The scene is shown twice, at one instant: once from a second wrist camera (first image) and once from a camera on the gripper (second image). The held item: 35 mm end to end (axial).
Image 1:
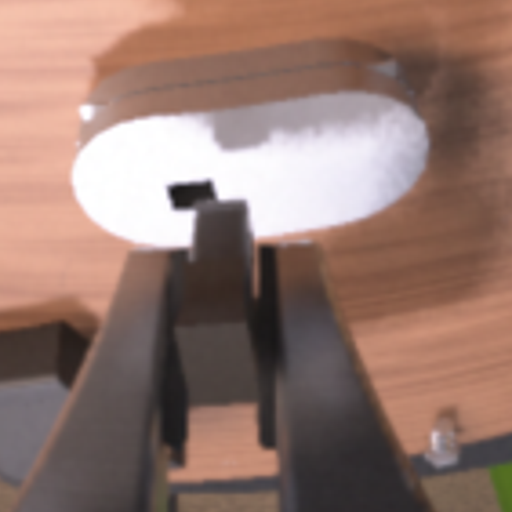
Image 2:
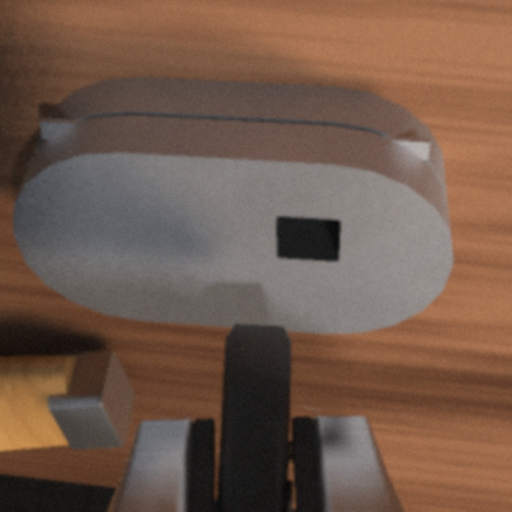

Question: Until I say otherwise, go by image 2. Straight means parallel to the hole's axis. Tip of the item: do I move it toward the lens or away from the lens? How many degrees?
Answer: Away from the lens, 20°
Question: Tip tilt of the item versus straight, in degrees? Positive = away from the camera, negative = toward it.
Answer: -20°
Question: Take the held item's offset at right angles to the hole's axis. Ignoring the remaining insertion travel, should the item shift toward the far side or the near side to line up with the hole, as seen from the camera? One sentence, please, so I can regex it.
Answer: It should shift toward the near side.
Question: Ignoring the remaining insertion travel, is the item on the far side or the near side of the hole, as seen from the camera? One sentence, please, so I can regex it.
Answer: It is on the far side.
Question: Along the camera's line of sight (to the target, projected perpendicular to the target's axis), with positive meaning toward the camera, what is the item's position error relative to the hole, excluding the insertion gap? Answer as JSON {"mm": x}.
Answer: {"mm": -5.7}
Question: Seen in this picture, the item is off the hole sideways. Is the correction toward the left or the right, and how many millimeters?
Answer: Toward the right, 5.1 mm
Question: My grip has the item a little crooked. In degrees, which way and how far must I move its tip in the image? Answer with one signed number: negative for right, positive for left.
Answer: -3°
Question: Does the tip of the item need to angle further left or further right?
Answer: Further right
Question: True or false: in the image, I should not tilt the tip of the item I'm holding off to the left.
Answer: True
